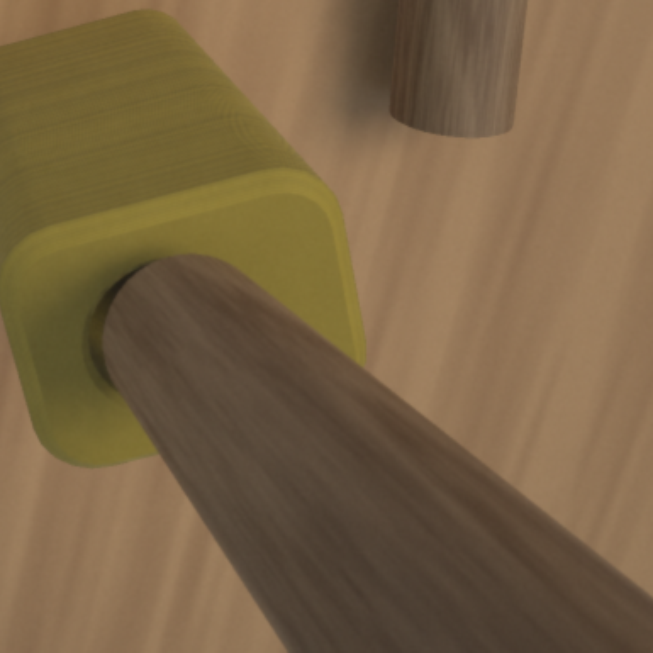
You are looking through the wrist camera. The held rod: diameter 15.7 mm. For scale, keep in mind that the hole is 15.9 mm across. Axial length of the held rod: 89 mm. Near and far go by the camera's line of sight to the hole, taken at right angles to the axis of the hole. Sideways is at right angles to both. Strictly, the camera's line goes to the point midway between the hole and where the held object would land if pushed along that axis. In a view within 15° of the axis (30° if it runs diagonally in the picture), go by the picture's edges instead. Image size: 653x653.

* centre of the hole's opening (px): (172, 338)
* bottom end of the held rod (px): (187, 339)
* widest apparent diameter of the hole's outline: 166 px
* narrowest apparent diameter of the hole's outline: 143 px
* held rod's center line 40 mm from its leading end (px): (408, 581)
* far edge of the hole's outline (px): (202, 402)
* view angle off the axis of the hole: 35°
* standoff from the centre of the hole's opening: 5.5 mm
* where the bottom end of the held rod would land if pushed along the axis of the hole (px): (172, 307)
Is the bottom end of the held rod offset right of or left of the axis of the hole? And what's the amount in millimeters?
right, 1.3 mm
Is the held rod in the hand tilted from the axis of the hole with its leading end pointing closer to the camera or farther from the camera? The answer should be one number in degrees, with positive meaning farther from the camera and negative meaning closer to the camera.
+10
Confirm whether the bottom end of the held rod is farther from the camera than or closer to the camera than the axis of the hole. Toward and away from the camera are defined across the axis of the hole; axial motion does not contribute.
closer
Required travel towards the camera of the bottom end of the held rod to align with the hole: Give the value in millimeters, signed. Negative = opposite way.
-3.1
